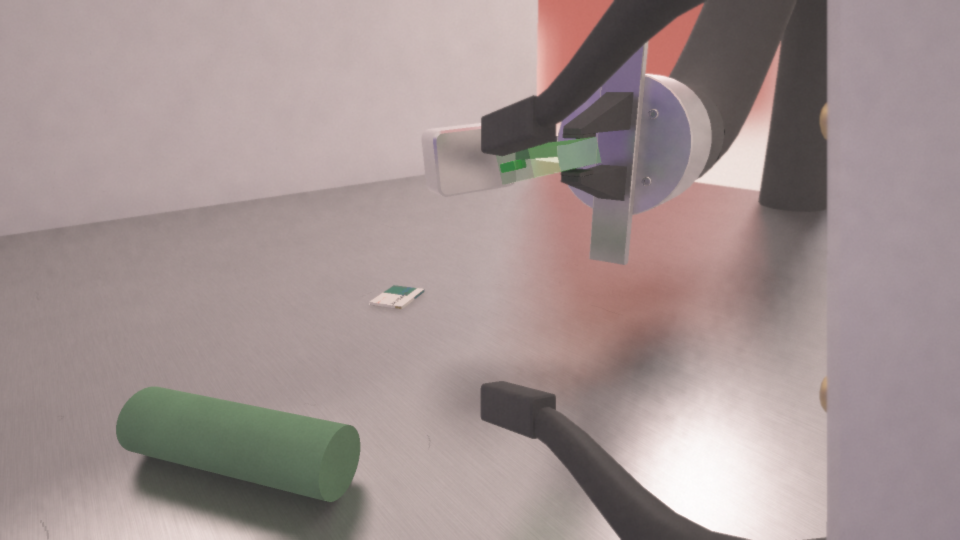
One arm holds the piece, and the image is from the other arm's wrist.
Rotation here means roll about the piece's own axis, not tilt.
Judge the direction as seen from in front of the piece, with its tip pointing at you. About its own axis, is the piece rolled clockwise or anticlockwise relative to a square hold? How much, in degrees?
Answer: Anticlockwise, 16°
